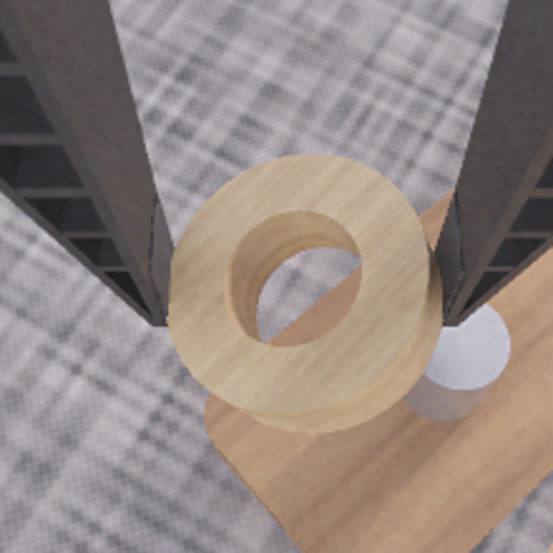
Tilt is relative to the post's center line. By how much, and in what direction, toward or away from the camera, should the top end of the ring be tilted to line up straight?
7° away from the camera
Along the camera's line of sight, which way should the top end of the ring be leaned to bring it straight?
Away from the camera
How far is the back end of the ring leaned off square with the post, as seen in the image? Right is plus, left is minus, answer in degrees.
-17°
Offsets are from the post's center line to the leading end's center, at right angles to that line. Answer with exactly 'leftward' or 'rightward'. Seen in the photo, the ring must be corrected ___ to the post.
rightward
